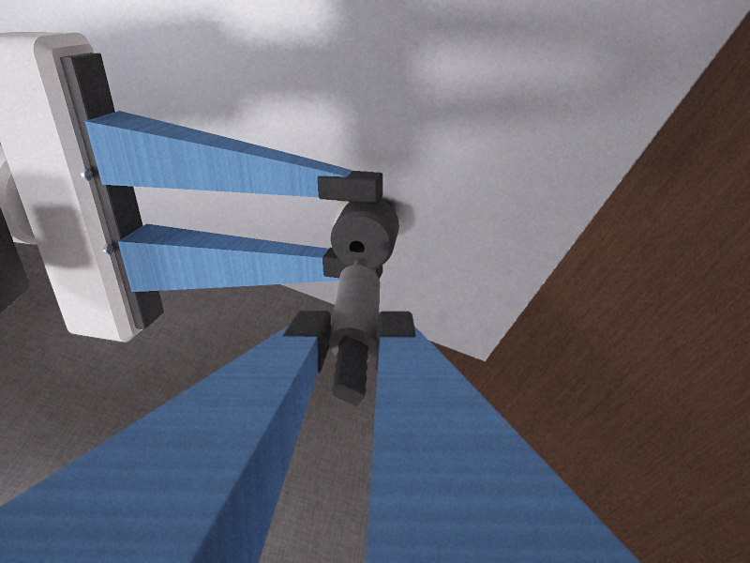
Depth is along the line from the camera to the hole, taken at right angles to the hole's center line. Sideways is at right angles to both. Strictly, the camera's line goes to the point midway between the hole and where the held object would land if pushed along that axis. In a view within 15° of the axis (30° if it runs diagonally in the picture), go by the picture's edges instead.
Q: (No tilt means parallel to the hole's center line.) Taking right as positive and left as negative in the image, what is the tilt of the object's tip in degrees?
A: -7°
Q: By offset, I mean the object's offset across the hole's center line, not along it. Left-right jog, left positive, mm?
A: 4.0 mm
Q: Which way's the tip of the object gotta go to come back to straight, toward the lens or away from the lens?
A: Toward
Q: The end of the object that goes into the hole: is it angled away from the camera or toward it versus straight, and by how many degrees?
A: Away from the camera, 3°
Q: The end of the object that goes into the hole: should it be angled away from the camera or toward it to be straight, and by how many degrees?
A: Toward the camera, 3°
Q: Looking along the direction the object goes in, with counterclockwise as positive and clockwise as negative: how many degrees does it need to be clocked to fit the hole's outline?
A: 31°
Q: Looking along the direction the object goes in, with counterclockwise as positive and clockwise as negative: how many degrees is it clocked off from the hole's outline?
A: -31°
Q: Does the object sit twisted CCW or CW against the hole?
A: It sits twisted 31° CW.
